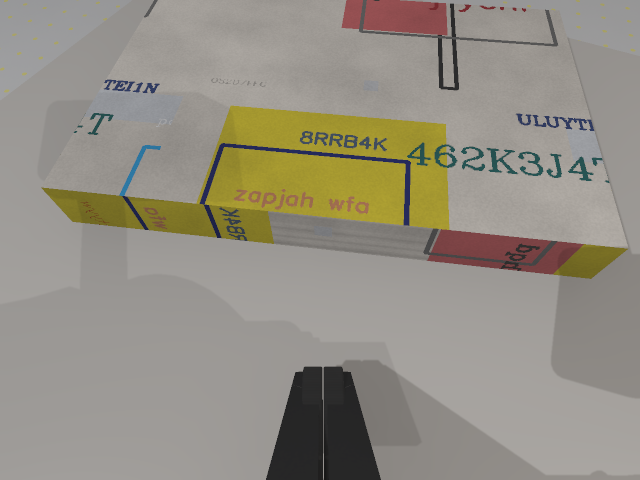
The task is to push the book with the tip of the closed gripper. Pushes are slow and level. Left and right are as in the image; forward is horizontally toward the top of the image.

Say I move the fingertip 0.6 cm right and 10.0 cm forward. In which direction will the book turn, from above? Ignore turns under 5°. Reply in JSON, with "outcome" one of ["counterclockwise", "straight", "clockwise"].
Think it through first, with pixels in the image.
The push goes from [323, 376] to [336, 118].
In the image, it goes mostly up.
The center of mass is at [339, 105]. Projected to the push's height, it's at [339, 97].
The push's line passes through the center of mass.
Pushing up, through the center of mass, slides it with almost no turn.
Answer: {"outcome": "straight"}
